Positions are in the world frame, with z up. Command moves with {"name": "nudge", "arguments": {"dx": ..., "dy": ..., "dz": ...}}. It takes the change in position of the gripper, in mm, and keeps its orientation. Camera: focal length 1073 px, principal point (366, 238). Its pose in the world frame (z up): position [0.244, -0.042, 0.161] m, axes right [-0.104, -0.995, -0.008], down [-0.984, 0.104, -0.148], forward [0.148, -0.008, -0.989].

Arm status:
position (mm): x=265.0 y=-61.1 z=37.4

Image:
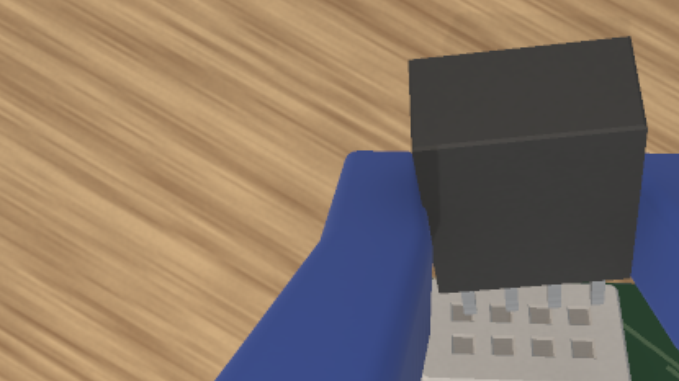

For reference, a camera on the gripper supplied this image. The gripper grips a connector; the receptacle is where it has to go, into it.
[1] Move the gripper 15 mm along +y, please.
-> {"name": "nudge", "arguments": {"dx": 0.0, "dy": 15.0, "dz": 0.0}}
